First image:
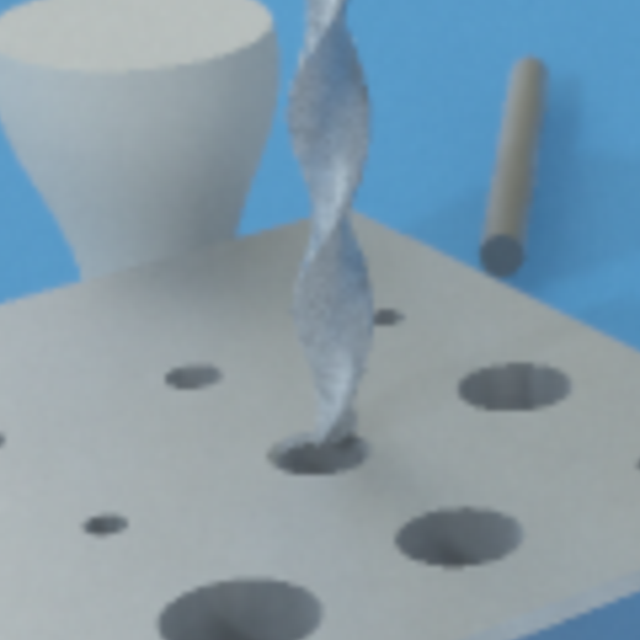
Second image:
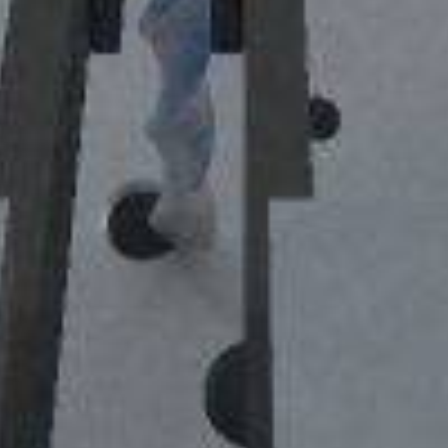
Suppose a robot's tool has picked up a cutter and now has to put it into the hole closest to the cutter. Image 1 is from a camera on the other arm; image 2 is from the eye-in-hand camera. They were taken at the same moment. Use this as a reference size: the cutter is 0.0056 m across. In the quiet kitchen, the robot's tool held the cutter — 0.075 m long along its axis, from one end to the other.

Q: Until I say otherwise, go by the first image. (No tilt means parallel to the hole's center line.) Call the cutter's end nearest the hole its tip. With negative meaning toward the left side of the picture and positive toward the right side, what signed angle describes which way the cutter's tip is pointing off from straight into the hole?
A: -3°
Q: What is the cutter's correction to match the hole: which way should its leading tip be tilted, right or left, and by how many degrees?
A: Right, 3 degrees
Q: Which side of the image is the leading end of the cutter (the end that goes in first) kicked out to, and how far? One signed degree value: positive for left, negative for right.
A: 3°
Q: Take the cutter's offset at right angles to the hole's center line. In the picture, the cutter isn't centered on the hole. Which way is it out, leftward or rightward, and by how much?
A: Rightward, 1.2 mm
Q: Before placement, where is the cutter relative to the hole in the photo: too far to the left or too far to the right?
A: It's too far to the right.
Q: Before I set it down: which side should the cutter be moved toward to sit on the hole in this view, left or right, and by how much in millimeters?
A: Left, 1.2 millimeters
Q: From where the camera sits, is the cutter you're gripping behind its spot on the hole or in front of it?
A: Behind
